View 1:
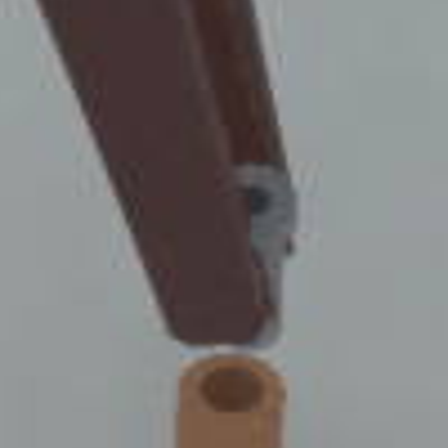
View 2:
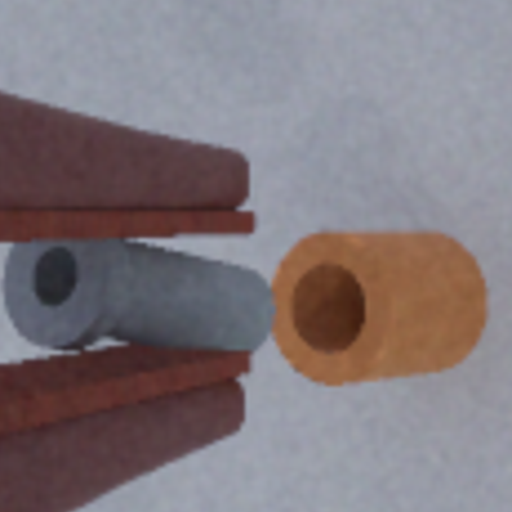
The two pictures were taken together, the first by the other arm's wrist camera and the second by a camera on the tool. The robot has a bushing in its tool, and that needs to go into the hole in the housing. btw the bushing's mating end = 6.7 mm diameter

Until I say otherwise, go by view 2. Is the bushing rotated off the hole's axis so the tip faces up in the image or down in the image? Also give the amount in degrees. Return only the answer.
Down, 9°
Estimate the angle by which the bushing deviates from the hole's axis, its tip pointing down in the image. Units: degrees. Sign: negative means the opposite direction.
+9
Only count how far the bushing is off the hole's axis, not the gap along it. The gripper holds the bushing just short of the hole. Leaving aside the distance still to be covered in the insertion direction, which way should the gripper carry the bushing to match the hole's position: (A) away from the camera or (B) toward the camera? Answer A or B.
B
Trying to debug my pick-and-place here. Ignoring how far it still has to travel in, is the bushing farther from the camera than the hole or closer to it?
Farther
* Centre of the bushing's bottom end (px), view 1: [249, 326]
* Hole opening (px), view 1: [231, 389]
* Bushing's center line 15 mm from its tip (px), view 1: [250, 230]
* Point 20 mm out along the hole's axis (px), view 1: [238, 246]
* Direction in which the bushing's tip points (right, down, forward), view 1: [0.02, 0.47, 0.88]
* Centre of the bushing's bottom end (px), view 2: [237, 313]
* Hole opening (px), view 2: [327, 308]
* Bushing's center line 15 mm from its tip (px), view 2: [101, 285]
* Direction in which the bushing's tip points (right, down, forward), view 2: [0.57, 0.14, 0.81]
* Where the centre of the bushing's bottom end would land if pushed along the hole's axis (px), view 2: [311, 308]
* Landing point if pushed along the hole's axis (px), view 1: [245, 391]
